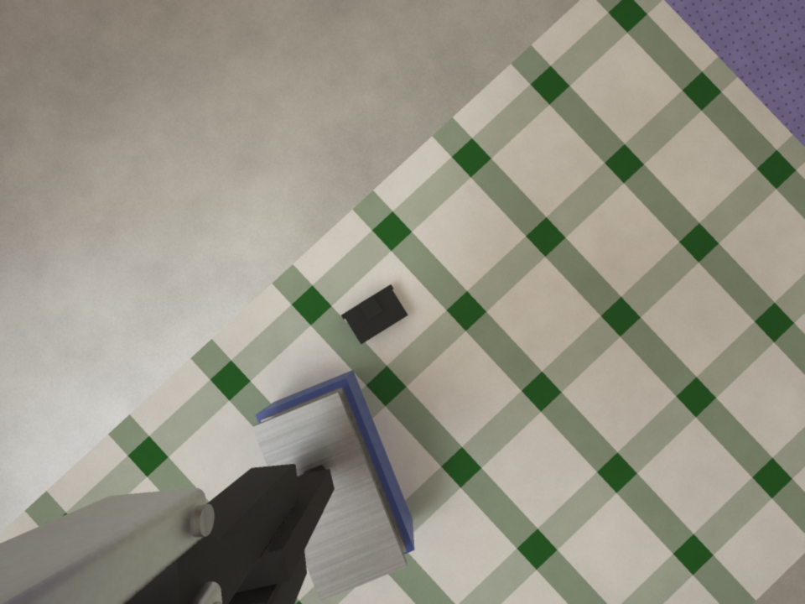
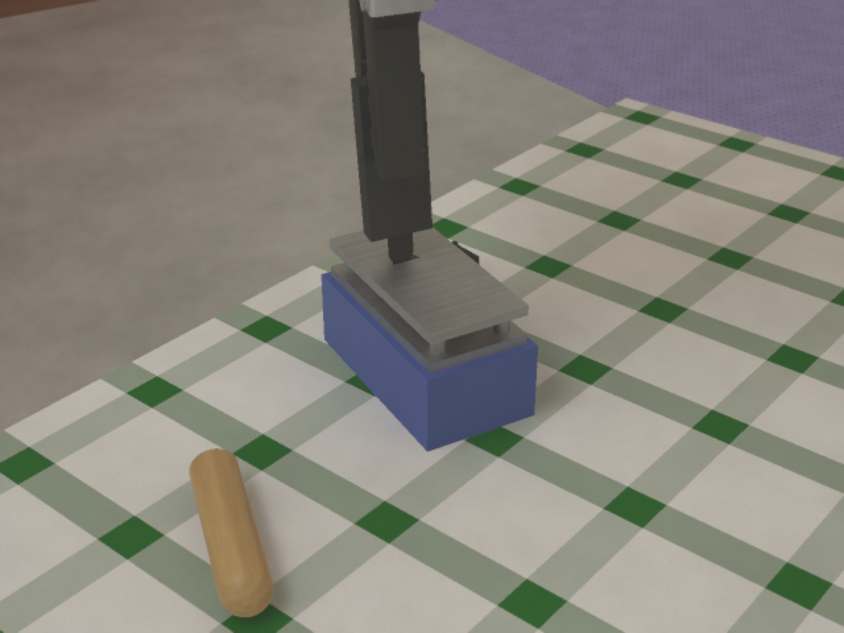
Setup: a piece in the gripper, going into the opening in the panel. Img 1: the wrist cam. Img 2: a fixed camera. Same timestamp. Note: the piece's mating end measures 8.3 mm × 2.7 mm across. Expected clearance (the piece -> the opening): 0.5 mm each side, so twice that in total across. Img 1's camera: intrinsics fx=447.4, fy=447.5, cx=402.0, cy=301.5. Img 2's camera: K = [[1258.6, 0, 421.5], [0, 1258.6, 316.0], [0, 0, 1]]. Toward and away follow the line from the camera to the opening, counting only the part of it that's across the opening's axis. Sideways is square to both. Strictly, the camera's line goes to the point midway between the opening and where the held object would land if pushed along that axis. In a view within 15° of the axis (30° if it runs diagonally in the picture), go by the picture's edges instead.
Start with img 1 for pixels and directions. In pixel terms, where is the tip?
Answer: [310, 474]

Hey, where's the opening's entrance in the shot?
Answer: [314, 473]

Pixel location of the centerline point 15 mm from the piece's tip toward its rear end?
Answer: [298, 491]

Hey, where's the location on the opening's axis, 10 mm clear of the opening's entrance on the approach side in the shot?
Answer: [308, 483]

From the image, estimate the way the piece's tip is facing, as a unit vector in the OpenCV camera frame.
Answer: [0.05, 0.02, 1.00]

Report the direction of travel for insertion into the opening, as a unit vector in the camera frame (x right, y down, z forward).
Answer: [-0.01, 0.03, 1.00]

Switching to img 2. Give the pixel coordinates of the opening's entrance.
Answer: [404, 258]

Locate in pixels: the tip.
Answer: [400, 258]

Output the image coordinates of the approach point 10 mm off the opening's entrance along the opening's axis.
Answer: [404, 230]

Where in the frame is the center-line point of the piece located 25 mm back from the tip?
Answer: [395, 186]

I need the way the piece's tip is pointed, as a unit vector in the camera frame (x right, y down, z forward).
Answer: [0.05, 0.85, 0.53]

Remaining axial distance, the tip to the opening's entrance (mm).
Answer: 0.3 mm

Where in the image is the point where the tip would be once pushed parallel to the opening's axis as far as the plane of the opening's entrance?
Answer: [400, 259]

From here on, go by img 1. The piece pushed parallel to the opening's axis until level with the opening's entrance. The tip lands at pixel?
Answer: [310, 474]

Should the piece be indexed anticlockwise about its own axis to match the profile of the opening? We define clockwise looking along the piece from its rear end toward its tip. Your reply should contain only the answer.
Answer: yes

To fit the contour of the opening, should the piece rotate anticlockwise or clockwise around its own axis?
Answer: anticlockwise

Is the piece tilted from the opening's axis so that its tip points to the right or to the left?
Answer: right

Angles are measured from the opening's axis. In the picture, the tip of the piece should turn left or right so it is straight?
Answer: left

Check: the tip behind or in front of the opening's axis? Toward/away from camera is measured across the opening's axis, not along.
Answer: behind

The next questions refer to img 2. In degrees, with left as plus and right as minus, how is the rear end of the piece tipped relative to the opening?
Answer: +2.9°
